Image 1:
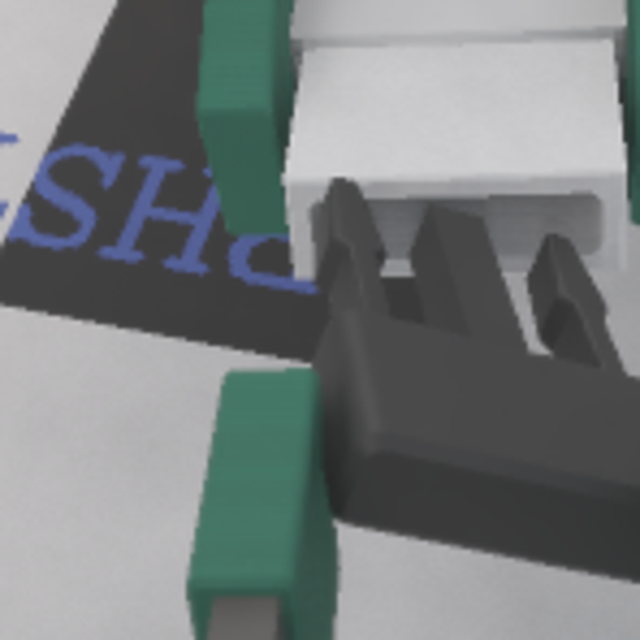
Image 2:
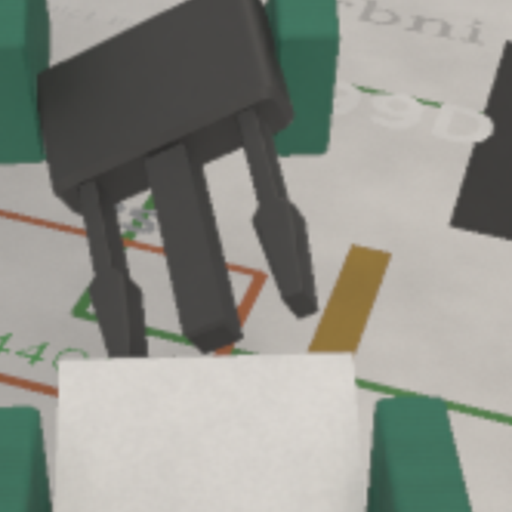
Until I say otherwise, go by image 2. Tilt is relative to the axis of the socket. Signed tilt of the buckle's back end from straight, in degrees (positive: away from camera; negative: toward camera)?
-3.3°
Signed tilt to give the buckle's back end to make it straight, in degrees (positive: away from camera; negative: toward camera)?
+3.3°
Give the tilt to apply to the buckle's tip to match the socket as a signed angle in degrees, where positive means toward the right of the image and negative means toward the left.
-10.0°
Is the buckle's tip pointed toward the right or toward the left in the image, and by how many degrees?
Toward the right, 10.0°
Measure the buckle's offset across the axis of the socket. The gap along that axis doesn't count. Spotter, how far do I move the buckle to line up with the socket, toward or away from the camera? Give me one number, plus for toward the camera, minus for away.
-2.1 mm
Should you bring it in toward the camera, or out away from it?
Out away from it
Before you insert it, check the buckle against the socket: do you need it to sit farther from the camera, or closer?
Farther
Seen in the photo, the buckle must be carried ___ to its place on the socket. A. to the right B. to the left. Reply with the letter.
B
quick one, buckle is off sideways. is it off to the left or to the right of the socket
to the right
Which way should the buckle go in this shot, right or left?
It should go left.
